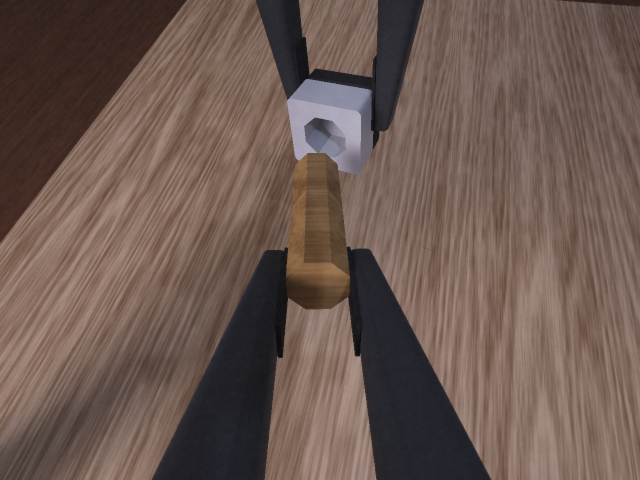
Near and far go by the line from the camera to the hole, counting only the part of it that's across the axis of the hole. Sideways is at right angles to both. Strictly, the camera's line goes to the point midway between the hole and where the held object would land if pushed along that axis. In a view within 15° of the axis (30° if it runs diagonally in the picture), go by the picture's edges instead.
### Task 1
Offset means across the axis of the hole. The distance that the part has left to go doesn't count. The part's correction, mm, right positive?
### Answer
-5 mm
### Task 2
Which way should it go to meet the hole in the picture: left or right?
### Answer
Left
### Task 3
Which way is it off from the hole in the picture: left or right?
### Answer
Right
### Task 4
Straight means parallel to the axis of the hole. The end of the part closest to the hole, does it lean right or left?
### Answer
It leans left.
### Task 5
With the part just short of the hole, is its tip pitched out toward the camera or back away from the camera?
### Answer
Back away from the camera
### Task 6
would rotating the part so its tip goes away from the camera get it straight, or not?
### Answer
no
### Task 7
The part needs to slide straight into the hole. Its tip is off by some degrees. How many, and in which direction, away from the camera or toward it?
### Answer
26 degrees, away from the camera.
